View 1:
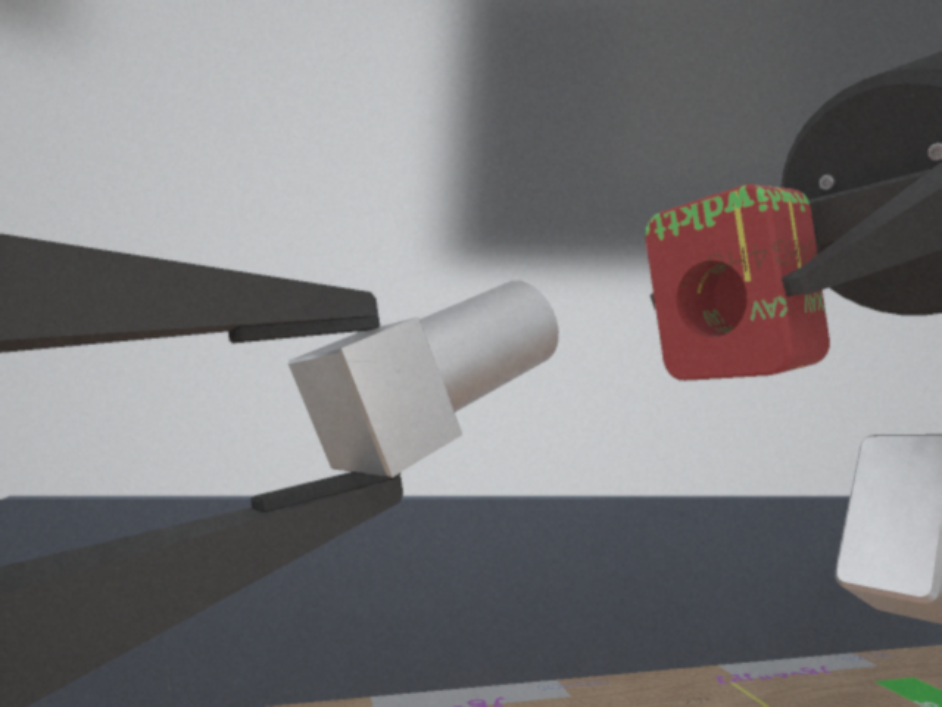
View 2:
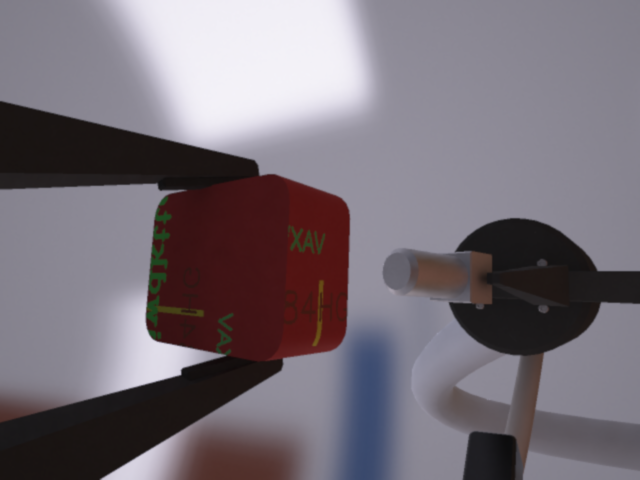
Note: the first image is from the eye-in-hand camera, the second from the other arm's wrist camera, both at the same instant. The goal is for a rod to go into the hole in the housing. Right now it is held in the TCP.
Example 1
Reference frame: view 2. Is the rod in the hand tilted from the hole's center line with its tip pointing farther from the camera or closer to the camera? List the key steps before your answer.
Tip at [396, 271]
30 mm back along its center line: [446, 276]
If it were straight, that would be at [429, 275]
The difference has a component of 17.8 px closer to the camera
At about 2.3 px/mm, that's 17.8 / 2.3 = 7.7 mm
Its back end leans asin(7.7 / 30) = 15° that way, so its tip points farther from the camera
=> farther
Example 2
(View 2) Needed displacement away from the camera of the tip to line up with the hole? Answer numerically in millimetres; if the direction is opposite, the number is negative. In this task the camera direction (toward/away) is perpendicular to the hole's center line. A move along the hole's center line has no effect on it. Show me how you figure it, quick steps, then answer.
View 2: tip at [396, 271], hole at [283, 270]
View 1: tip at [530, 319], hole at [710, 299]
Let g be the gap along the axis, d the offset away from view 2's camera, and s the offset downward in view 2
s ≈ -3.5 mm
In view 2 it looks 41.4 mm out along the axis: 0.69 g - 0.73 d - 0.02 s = 41.4
In view 1 it looks 0.6 mm across the axis (down is positive): -0.99 d - 0.16 s = 0.6
Solving: g = 59.9 mm, d = 0.0 mm
=> 0.0
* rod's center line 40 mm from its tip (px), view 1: [371, 398]
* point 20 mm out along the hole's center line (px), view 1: [663, 303]
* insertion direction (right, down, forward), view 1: [0.79, -0.10, 0.60]
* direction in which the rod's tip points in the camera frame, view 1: [0.72, -0.35, 0.60]
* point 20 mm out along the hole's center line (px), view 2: [329, 274]
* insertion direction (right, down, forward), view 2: [-0.61, -0.12, -0.78]
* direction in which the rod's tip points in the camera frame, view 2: [-0.80, -0.12, -0.59]
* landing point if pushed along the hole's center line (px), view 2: [284, 256]
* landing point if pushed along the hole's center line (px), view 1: [698, 302]
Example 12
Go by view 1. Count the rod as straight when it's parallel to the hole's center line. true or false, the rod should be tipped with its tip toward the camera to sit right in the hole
true
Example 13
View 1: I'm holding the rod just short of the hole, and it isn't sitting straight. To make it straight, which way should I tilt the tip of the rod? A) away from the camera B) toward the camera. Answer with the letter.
B
